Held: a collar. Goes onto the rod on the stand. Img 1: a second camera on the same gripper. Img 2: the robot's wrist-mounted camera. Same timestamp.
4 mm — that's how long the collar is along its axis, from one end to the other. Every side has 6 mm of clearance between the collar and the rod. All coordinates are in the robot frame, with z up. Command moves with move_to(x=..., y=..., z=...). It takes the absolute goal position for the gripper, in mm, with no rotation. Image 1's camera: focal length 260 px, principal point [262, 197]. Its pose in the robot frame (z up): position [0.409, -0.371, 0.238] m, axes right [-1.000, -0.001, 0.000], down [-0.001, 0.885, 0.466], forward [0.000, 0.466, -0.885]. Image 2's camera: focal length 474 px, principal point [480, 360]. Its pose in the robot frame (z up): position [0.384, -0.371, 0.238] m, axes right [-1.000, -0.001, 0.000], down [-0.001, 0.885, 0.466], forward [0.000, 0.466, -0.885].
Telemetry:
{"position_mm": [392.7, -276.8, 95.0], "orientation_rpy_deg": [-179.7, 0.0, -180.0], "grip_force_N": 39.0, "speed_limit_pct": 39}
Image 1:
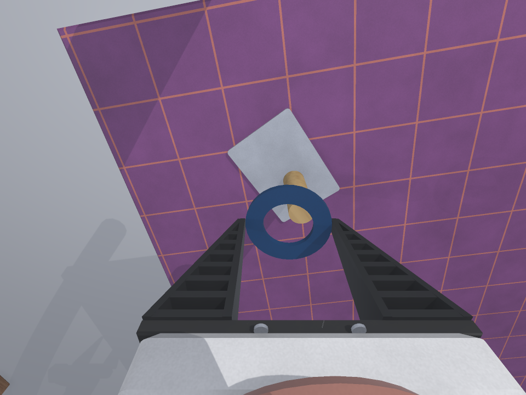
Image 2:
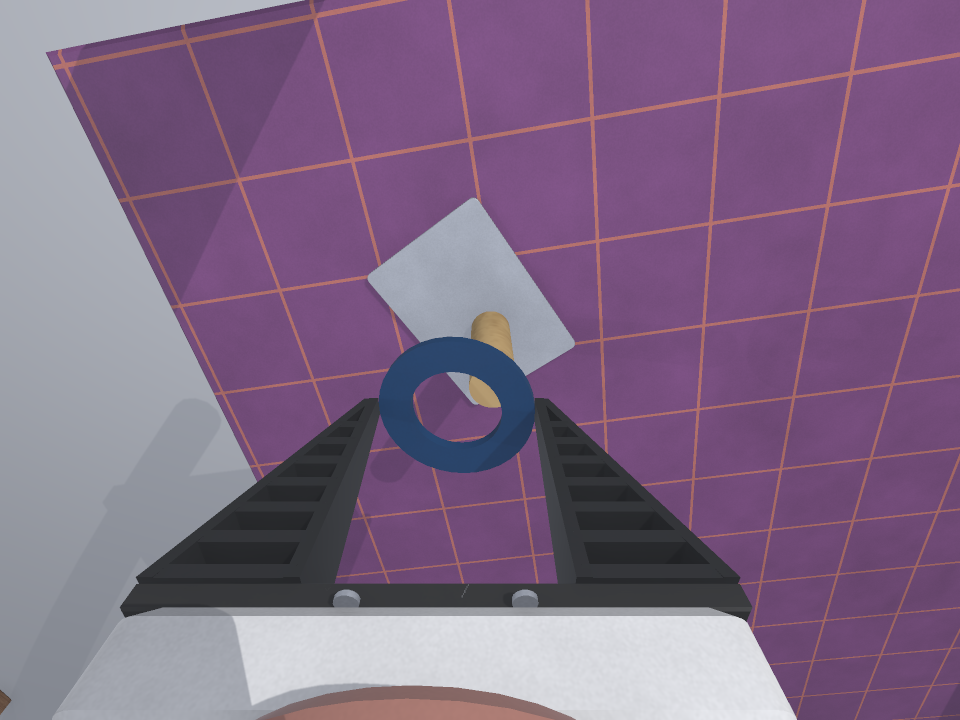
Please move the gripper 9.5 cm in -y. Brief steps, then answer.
Now at [392.7, -276.8, 95.0]
Move by [0.0, -95.0, 0.0]
x: 392.7 + 0.0 = 392.7
y: -276.8 - 95.0 = -371.8
z: 95.0 + 0.0 = 95.0
Answer: move_to(x=392.7, y=-371.8, z=95.0)
